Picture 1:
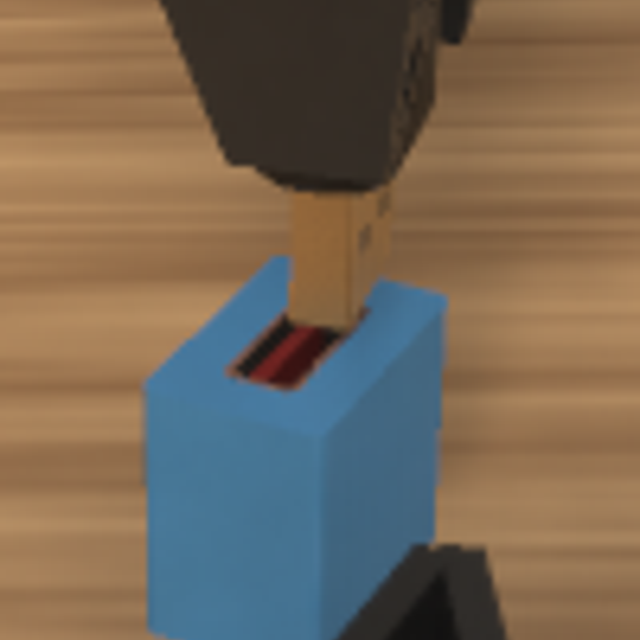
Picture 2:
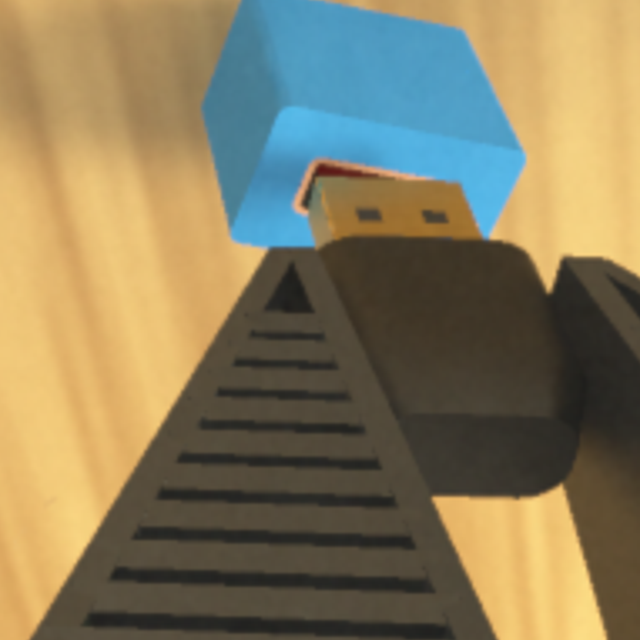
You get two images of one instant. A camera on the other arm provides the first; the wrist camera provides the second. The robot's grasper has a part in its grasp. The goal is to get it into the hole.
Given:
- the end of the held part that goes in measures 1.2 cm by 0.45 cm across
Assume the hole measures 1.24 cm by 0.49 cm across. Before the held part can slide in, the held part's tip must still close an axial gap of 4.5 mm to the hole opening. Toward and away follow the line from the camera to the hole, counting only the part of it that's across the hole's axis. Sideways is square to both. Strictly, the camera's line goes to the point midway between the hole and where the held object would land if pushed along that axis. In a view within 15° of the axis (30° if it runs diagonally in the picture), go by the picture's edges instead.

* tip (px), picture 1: (340, 287)
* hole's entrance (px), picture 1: (298, 341)
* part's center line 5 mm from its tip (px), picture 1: (342, 226)
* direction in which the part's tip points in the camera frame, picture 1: [0.04, 0.81, 0.58]
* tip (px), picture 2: (382, 199)
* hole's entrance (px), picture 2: (375, 198)
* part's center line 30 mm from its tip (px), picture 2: (467, 438)
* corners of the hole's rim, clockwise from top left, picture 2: (317, 161), (454, 188), (433, 233), (297, 207)
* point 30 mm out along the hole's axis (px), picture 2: (456, 426)
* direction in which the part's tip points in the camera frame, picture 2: [0.04, -0.59, 0.81]
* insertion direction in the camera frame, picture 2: [0.04, -0.59, 0.81]
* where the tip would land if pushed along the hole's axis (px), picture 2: (372, 170)
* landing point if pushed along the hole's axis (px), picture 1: (339, 341)
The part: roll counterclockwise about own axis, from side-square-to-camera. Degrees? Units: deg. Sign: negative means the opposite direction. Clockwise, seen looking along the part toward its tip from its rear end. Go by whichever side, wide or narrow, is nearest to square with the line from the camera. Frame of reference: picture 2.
-26
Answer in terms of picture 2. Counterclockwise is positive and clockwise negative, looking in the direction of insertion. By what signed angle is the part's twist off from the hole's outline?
+11°
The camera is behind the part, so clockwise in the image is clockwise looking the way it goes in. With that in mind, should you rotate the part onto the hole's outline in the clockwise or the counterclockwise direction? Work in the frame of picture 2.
Rotate it in the clockwise direction.
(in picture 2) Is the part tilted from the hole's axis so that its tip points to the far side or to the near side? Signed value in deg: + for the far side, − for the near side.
0
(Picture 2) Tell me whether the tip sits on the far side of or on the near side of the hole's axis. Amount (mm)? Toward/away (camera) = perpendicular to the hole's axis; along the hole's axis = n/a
near side, 3 mm
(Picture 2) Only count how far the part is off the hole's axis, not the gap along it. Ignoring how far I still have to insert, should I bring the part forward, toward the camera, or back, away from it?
I should bring it back.
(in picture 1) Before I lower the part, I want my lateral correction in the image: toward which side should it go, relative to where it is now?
The left.
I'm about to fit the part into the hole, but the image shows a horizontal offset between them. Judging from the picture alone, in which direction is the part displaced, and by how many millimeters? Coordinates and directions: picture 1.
Right, 3 mm.
